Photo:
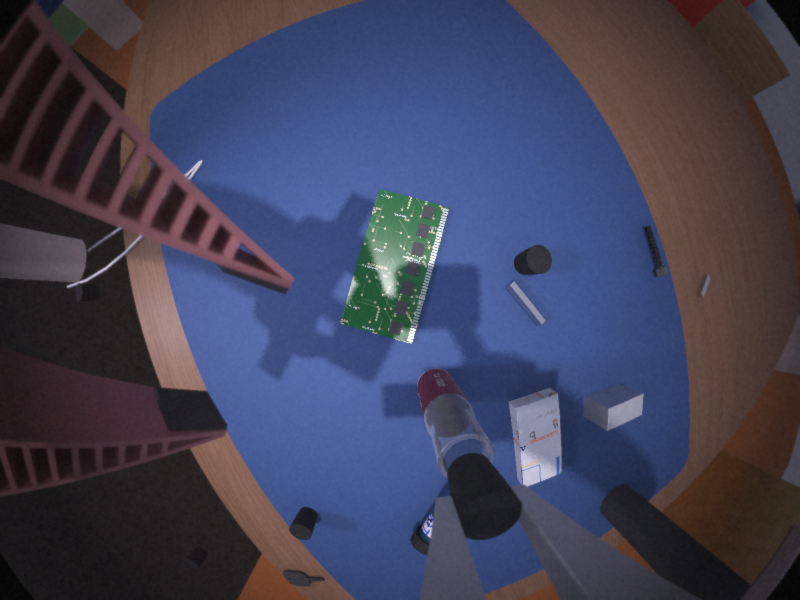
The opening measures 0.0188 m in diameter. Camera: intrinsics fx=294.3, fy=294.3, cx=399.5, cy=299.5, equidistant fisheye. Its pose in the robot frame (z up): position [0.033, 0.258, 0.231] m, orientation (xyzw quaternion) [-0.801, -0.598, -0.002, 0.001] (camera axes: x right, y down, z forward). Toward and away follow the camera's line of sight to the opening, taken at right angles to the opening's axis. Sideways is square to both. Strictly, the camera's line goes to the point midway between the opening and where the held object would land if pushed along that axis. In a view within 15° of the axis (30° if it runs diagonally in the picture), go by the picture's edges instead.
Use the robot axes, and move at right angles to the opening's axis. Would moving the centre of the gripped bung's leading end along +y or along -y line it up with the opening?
+y
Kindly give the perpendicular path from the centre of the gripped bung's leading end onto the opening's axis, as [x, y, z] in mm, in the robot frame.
[0.2, 1.0, 0.0]
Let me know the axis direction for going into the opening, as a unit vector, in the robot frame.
[0.00, 0.00, -1.00]
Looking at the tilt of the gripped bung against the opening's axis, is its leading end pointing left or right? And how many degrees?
1.1° left
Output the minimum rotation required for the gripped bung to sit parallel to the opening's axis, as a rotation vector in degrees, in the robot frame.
[1, 0, 0]
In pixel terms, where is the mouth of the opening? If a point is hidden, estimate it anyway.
(467, 459)
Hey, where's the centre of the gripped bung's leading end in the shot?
(469, 471)
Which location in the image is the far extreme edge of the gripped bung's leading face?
(475, 486)
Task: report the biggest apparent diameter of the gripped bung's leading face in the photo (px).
45
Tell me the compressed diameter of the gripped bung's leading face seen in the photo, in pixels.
34
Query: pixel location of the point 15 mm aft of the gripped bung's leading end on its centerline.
(480, 495)
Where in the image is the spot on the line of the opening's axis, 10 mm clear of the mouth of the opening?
(472, 473)
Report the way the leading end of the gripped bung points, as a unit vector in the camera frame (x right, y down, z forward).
[-0.02, 0.00, 1.00]
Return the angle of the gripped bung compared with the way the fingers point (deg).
0.0
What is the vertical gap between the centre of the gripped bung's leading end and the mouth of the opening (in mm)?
8.4
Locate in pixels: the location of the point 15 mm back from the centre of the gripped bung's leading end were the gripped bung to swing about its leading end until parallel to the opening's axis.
(479, 495)
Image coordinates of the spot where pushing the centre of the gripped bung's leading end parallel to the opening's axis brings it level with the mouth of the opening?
(464, 460)
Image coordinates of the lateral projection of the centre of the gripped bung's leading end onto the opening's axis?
(472, 471)
